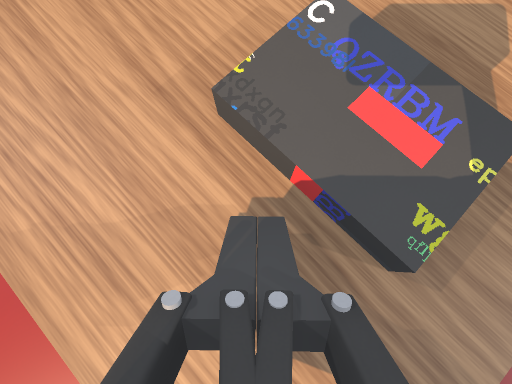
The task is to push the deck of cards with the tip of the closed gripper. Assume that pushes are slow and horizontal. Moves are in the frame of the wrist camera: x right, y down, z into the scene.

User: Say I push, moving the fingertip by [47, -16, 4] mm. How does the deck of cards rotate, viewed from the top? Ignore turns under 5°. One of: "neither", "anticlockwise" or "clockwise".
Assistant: anticlockwise

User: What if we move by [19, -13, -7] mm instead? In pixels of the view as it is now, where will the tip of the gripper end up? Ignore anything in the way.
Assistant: [312, 195]

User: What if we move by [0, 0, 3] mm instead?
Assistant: [257, 229]
